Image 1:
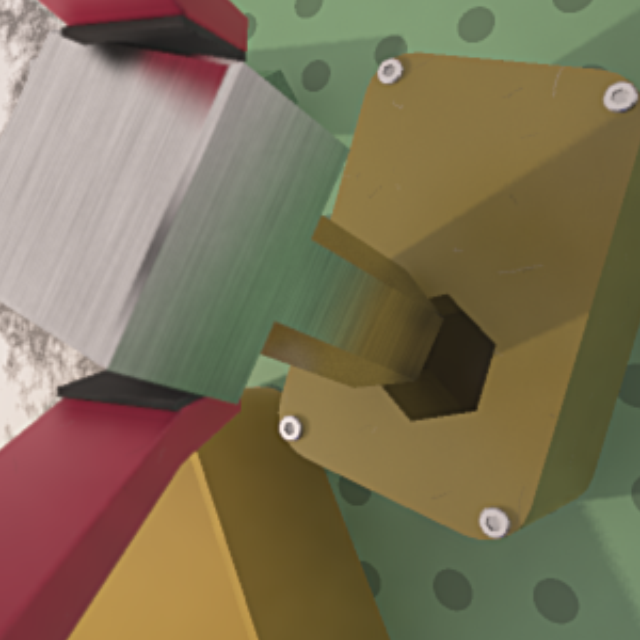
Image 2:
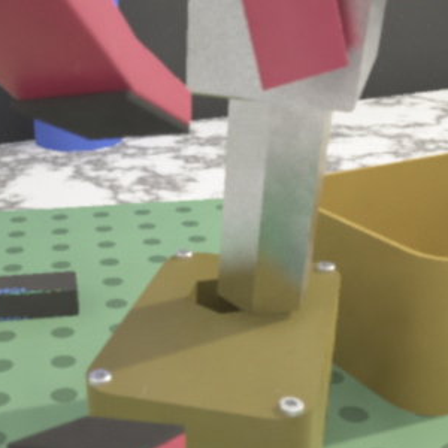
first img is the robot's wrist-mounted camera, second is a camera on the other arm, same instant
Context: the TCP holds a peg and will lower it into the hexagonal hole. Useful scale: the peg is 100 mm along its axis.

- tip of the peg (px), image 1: (380, 328)
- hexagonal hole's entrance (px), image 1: (429, 357)
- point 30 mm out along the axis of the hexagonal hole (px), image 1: (371, 357)
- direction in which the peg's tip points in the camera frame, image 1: [0.63, 0.30, 0.72]
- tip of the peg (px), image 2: (262, 289)
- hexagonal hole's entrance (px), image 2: (230, 294)
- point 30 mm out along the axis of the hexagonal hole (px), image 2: (232, 207)
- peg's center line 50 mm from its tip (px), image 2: (277, 143)
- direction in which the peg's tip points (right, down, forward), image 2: [0.04, 0.81, 0.59]
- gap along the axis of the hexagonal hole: 5 mm
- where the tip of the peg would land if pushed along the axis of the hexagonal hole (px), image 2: (262, 301)
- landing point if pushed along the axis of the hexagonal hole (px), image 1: (388, 329)
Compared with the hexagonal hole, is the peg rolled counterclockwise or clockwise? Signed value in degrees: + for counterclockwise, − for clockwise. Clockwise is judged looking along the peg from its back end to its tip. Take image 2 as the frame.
-4
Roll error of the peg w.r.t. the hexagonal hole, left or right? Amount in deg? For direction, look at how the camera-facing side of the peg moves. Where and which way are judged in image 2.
left, 4 degrees
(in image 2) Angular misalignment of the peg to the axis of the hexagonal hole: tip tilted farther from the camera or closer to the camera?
farther
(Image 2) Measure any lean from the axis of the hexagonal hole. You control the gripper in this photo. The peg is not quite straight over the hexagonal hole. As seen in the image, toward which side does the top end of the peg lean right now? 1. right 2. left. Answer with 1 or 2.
1
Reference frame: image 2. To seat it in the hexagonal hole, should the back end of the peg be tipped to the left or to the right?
left
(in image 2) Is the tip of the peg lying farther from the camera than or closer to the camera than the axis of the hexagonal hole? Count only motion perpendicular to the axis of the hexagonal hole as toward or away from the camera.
closer
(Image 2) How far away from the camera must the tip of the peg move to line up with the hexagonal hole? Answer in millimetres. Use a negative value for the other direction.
+5
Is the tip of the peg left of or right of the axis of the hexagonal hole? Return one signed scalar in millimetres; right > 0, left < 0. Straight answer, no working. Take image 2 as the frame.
+10
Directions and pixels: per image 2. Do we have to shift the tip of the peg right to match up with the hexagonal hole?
no
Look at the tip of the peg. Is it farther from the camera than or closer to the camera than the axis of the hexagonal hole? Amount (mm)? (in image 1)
farther, 10 mm
